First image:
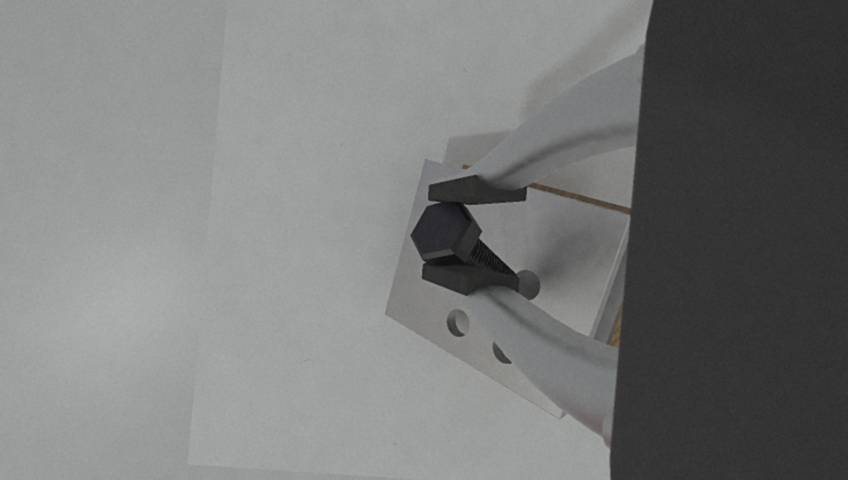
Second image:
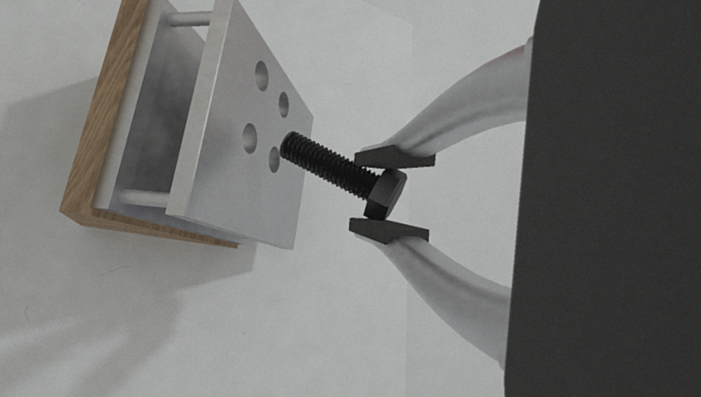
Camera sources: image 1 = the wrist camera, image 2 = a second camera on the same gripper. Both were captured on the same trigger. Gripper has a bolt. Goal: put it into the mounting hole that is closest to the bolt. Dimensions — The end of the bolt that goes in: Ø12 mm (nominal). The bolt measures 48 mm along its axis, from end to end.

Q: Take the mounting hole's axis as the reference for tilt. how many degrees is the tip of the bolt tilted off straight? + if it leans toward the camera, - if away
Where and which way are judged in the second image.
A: -4.2°
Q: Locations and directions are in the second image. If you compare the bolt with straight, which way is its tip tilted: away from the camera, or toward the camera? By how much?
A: Away from the camera, 4.2 degrees
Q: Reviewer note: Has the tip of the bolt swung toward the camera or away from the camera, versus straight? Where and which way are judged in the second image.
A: The tip has swung 4.2° away from the camera.
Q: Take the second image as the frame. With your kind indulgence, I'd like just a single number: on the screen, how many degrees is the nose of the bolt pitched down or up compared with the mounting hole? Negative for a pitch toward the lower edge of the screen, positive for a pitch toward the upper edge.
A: +23.0°
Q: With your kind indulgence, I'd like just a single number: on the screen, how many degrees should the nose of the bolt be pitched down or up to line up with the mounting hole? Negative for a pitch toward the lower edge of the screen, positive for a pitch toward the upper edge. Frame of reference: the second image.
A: -23.0°
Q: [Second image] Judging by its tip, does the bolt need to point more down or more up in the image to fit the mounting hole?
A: down
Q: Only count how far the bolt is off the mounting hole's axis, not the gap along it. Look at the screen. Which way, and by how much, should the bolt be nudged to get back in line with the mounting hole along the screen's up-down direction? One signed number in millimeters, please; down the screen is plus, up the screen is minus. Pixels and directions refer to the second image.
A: -1.5 mm
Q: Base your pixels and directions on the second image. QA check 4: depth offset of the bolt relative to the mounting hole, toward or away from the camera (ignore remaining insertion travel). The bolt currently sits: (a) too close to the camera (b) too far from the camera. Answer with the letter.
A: b
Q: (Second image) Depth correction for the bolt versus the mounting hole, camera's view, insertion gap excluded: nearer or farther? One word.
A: nearer
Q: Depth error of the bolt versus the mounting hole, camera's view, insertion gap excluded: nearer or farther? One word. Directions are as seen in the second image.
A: farther
